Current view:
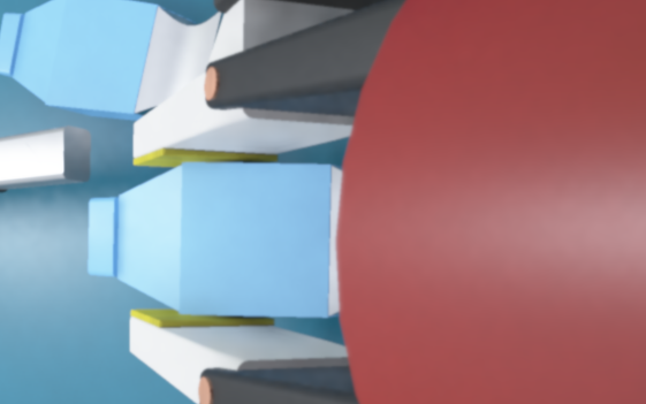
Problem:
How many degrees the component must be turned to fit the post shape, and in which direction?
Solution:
2° clockwise
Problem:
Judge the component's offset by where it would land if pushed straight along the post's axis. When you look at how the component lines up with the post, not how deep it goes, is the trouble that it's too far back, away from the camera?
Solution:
Yes
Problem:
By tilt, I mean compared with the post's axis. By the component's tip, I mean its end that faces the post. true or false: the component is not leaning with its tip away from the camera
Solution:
false
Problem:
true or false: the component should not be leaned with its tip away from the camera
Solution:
true
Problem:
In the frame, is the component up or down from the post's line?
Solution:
It's down from the line in the frame.
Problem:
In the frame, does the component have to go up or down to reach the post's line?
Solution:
It has to go up in the frame.
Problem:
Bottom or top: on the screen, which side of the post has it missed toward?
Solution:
bottom
